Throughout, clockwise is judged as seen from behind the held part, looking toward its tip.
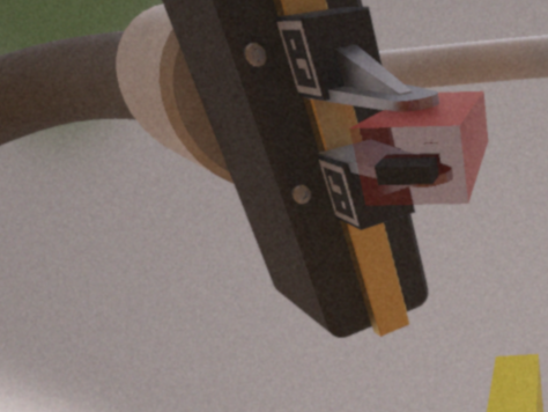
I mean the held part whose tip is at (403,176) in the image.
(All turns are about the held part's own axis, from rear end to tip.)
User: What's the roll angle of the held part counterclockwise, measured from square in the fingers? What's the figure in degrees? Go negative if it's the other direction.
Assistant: 3
